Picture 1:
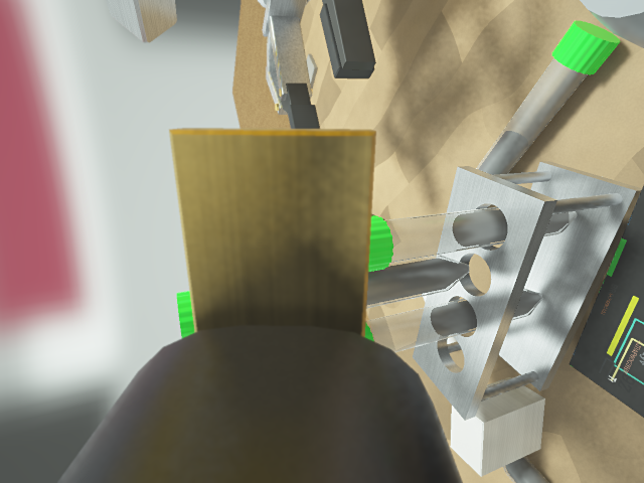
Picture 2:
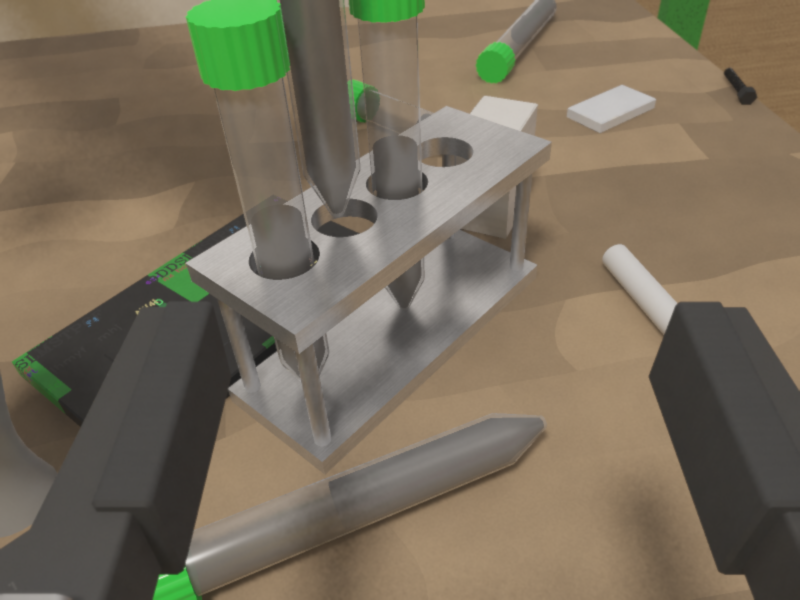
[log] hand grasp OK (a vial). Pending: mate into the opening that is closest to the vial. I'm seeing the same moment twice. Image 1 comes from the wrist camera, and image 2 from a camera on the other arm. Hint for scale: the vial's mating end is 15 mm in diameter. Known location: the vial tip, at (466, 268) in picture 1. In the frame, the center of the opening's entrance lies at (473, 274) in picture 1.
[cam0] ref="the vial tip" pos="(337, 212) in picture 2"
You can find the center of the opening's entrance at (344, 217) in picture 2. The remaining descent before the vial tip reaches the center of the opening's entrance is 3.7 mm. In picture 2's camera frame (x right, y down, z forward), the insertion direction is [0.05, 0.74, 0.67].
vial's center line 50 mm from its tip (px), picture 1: (361, 288)
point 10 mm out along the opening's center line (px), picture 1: (454, 278)
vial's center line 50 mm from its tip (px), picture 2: (312, 26)
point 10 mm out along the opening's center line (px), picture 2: (340, 186)
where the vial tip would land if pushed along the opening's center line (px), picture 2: (338, 224)
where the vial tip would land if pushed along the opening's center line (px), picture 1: (473, 267)
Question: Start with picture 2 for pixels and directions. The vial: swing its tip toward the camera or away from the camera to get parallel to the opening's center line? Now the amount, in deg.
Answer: 0 degrees
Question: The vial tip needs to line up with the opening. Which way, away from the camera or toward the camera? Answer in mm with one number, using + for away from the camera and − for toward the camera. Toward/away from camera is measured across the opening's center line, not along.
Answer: 3
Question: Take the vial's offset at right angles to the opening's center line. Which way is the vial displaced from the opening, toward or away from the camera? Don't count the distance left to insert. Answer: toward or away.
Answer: toward
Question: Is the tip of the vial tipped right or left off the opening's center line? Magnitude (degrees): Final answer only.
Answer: 0 degrees
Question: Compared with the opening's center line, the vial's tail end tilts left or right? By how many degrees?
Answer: 0 degrees
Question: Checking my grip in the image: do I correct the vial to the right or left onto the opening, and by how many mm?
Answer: Right, 2 mm
